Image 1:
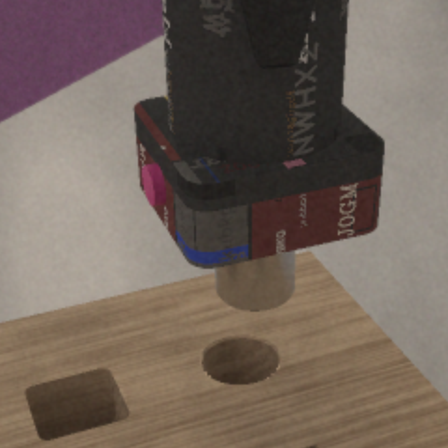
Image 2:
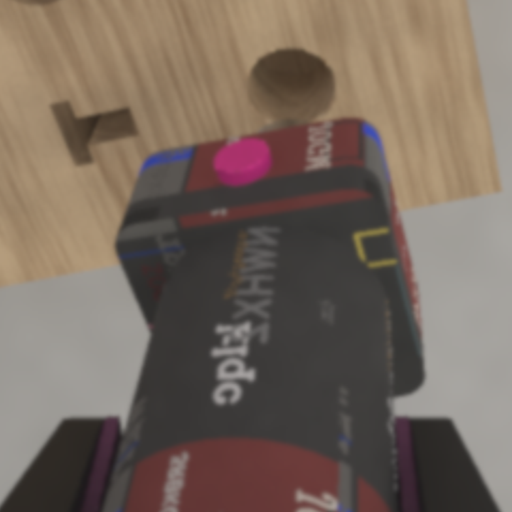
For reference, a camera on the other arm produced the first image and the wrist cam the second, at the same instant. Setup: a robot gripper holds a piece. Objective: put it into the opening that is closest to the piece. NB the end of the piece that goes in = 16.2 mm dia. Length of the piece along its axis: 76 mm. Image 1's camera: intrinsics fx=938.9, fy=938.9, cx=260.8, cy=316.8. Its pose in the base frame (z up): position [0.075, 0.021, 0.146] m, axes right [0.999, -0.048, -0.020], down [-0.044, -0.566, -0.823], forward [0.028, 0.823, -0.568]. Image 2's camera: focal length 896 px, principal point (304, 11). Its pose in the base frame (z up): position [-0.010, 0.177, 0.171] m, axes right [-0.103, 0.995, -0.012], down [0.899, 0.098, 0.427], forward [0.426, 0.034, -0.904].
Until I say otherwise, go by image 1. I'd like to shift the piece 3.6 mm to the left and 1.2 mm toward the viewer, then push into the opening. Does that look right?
No. Swing the piece's rear end 2° away from the viewer, pivoting on its tip. Then make that move, and slide it straight in.
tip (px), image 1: (255, 289)
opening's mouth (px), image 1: (240, 359)
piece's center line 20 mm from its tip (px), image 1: (255, 203)
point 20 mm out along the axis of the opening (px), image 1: (237, 279)
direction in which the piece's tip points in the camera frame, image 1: [0.00, 0.80, 0.60]
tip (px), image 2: (292, 156)
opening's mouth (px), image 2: (290, 88)
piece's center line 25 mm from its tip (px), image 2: (281, 256)
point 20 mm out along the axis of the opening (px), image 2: (287, 148)
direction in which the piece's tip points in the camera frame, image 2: [0.05, -0.44, 0.90]
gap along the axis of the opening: 16.9 mm
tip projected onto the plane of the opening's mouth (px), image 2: (294, 105)
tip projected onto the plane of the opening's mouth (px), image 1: (257, 355)

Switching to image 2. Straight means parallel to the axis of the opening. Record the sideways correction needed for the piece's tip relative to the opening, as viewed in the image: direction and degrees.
Left, 2°

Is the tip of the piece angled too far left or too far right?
Too far right

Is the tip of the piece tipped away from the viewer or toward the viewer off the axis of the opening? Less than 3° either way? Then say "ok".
ok

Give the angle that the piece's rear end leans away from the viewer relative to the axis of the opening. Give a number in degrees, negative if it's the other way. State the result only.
1
